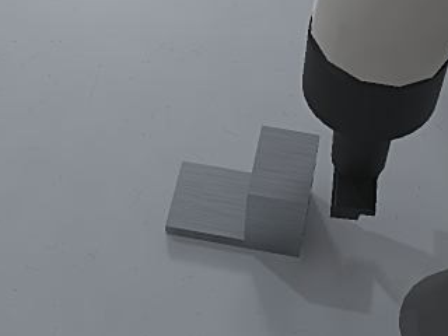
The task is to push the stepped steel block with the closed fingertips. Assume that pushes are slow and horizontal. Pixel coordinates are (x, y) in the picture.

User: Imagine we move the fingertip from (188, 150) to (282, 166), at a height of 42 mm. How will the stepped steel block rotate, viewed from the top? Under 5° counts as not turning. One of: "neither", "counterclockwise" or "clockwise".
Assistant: clockwise
